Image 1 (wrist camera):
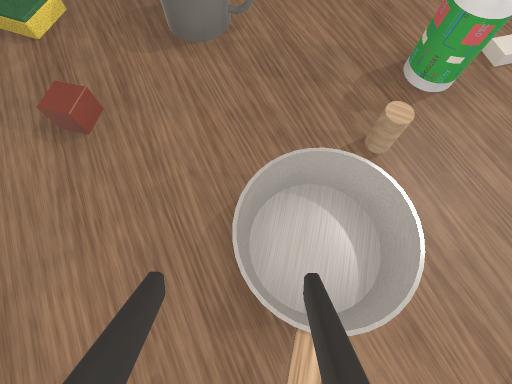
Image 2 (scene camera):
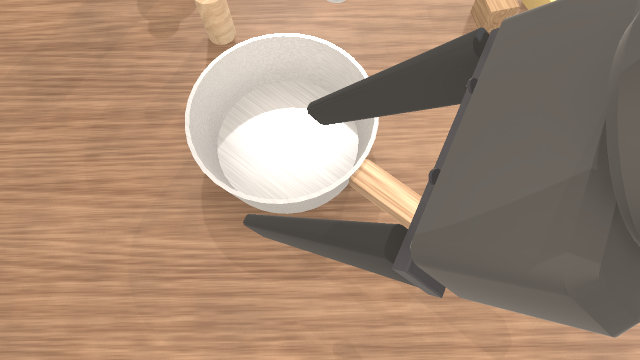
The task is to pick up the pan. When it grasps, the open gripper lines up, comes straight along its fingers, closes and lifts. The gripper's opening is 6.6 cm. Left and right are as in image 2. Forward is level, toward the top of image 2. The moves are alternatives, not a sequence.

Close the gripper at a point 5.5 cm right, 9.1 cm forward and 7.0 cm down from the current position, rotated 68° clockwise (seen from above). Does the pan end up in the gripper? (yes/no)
no

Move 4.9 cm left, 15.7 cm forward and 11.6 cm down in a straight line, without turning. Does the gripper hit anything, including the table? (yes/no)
yes

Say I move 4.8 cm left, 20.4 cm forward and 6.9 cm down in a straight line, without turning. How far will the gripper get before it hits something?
All the way

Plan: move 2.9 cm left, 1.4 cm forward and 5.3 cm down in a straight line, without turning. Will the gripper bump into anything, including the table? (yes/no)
no
